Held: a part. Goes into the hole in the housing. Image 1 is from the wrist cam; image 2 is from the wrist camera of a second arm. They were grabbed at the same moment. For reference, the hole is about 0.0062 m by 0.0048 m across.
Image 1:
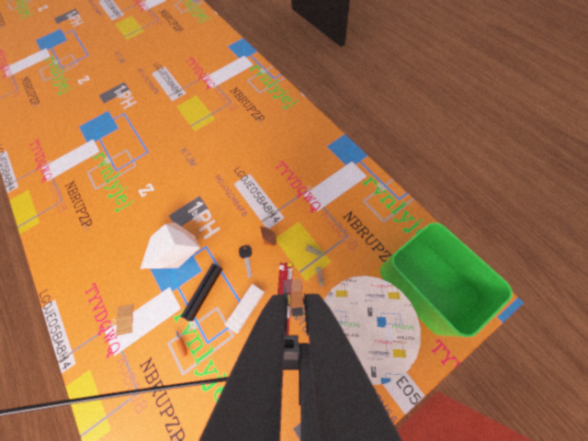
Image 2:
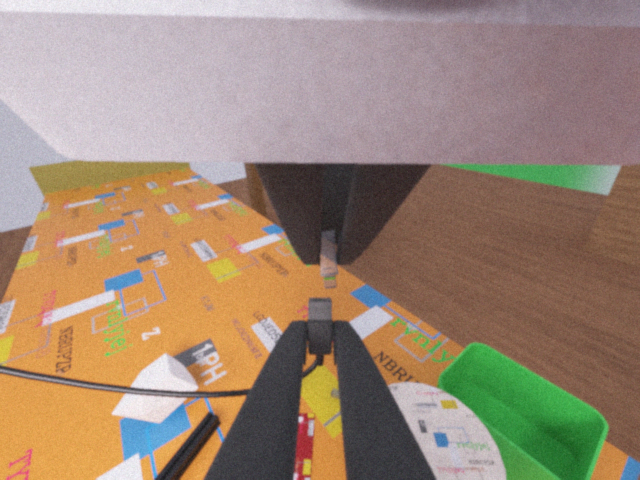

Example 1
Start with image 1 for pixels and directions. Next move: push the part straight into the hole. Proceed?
No. Tilt the part's back end 5.3° right, pivoting on its tip. Twist it 4.4° clockwise, as seen from its back end. Shift the part 6.0 mm left and 12.7 mm to the near side. Then guide it straight in.
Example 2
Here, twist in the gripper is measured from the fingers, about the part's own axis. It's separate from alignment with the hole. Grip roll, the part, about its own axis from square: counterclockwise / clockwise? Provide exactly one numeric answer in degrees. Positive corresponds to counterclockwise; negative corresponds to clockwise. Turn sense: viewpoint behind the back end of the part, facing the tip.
2.4
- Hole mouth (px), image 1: (288, 343)
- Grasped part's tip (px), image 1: (298, 316)
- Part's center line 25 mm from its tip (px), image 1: (293, 289)
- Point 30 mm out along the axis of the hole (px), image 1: (285, 312)
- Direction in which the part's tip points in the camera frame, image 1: [0.11, 0.75, 0.65]
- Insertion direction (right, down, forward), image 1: [0.02, 0.75, 0.66]
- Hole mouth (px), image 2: (319, 299)
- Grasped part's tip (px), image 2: (330, 287)
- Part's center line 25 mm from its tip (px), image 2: (325, 237)
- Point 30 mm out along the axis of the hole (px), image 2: (319, 233)
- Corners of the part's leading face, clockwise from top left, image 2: (324, 287), (335, 286), (336, 287), (324, 288)
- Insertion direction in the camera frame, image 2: [0.00, 1.00, 0.03]
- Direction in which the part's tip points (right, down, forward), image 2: [0.09, 1.00, 0.03]
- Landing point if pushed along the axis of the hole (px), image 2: (330, 293)
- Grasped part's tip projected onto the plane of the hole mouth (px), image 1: (298, 319)
